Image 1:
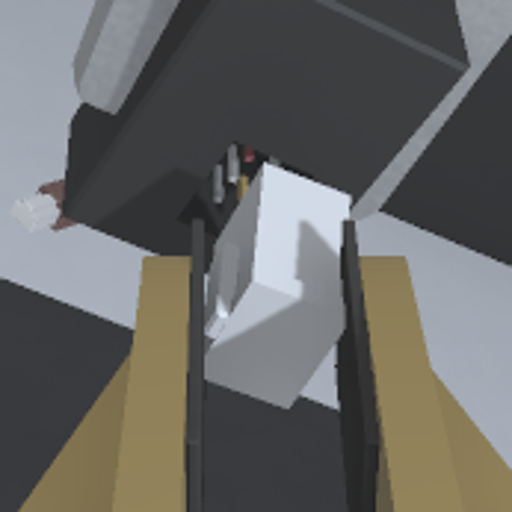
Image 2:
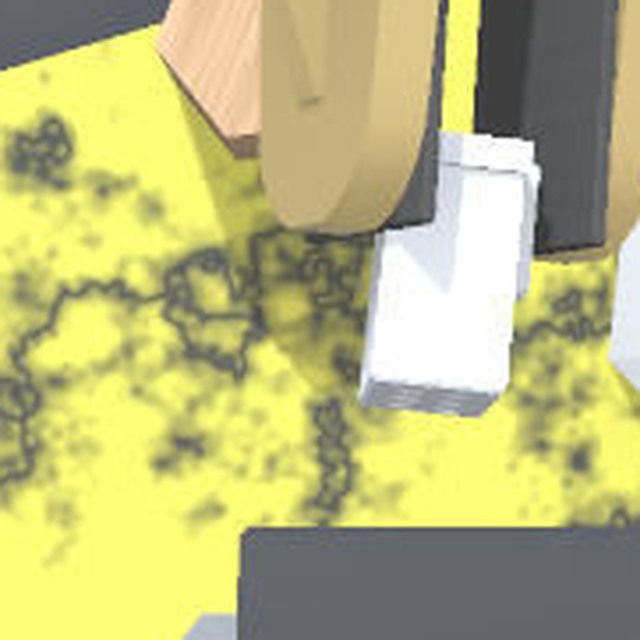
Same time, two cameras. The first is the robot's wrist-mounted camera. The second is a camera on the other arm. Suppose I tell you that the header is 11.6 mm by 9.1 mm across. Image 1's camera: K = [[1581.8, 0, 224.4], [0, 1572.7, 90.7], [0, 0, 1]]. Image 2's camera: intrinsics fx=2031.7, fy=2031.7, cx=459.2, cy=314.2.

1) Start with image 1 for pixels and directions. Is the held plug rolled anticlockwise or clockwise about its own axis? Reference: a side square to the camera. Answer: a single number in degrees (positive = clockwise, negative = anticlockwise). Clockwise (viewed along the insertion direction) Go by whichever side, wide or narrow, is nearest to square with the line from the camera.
21

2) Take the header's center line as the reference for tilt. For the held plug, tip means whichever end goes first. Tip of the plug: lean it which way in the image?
Left

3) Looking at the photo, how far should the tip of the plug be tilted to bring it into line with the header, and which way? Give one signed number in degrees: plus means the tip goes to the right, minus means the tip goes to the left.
-6°

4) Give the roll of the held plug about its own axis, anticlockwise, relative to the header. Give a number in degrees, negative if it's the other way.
7

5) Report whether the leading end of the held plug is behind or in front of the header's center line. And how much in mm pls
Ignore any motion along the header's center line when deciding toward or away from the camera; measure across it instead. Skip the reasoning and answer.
5.3 mm in front

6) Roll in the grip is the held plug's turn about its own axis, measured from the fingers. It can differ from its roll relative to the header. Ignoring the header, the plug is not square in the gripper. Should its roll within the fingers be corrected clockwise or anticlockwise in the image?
Anticlockwise

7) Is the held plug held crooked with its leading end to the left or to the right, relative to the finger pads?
Right

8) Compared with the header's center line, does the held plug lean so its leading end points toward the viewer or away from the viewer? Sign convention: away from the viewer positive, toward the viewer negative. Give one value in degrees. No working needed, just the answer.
1

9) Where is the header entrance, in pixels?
(244, 198)

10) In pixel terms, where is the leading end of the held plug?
(281, 217)

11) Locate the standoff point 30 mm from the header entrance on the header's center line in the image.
(254, 434)

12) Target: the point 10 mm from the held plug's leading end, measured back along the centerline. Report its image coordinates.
(275, 294)

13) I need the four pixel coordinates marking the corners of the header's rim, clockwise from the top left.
(234, 140), (315, 176), (253, 252), (175, 219)

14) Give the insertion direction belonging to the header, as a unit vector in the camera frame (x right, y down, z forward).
[-0.02, -0.60, 0.80]

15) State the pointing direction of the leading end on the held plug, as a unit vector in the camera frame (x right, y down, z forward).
[0.08, -0.60, 0.80]

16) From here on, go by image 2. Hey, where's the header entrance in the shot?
(429, 544)

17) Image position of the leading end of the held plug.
(429, 400)

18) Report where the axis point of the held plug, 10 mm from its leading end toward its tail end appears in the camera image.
(443, 251)

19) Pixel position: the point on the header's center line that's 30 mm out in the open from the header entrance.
(430, 112)

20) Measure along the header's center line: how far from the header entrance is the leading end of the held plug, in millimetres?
9.1 mm

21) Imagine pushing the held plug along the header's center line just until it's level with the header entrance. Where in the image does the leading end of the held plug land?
(428, 540)

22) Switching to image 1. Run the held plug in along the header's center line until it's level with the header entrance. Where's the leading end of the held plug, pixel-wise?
(277, 155)

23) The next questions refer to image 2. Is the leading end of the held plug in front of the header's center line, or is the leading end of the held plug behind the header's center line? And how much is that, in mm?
6.3 mm in front

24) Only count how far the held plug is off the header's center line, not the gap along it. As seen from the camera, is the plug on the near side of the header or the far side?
near
